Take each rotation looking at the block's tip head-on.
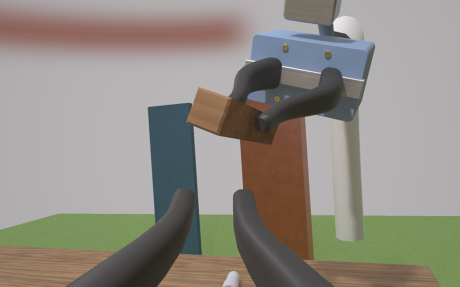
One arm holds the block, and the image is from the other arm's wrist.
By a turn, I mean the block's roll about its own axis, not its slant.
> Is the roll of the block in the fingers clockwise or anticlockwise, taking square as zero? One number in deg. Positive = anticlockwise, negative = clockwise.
-6
